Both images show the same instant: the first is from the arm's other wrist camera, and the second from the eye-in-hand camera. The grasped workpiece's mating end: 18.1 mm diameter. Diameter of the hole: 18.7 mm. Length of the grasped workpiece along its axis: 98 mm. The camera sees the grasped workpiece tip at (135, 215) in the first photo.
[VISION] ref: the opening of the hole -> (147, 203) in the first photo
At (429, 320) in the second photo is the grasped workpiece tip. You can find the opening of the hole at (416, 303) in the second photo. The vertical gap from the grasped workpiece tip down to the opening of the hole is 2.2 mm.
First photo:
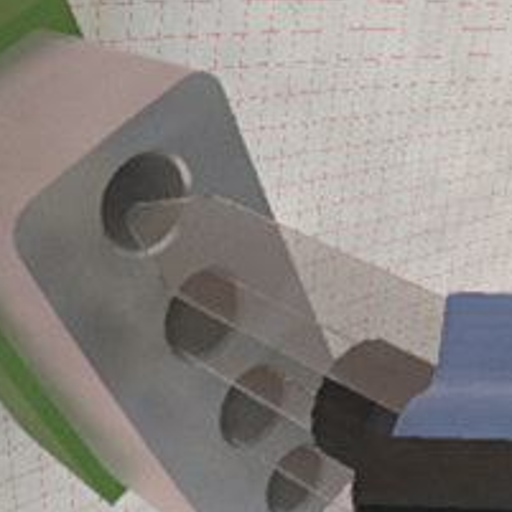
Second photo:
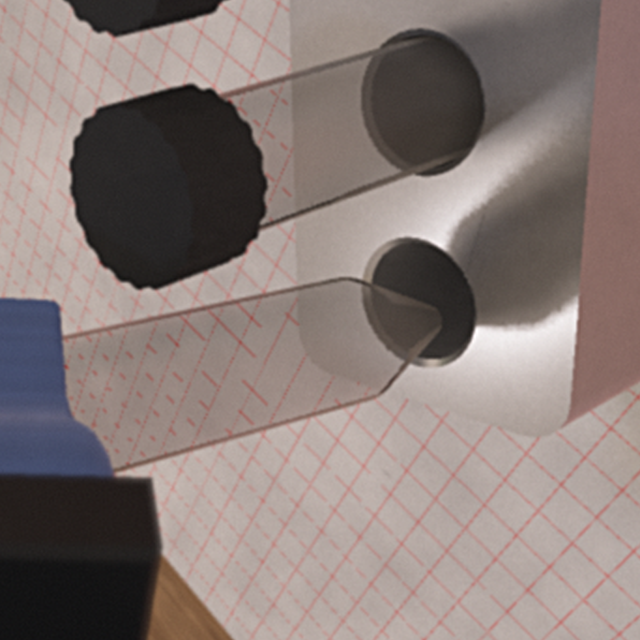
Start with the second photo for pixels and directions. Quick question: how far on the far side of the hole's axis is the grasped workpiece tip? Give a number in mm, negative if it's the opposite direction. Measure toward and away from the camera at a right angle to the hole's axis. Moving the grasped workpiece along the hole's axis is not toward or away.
-2.7
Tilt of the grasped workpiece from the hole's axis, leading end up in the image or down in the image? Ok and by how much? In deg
Down, 8°
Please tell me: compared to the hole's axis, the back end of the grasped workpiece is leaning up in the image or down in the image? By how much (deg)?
Up, 8°
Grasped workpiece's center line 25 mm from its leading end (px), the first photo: (234, 264)
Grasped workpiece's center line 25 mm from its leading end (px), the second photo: (306, 350)
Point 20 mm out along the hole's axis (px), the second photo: (327, 344)
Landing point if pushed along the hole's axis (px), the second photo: (438, 316)
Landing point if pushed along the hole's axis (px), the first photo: (128, 212)
